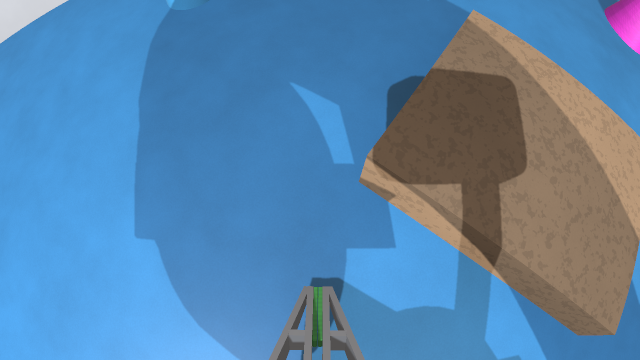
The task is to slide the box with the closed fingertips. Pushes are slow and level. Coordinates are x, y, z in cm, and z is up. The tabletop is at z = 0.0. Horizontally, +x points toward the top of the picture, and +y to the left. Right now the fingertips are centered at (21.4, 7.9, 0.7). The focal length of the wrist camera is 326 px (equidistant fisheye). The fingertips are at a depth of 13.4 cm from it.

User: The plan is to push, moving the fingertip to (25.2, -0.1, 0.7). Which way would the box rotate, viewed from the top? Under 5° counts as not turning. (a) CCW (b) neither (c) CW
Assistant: b
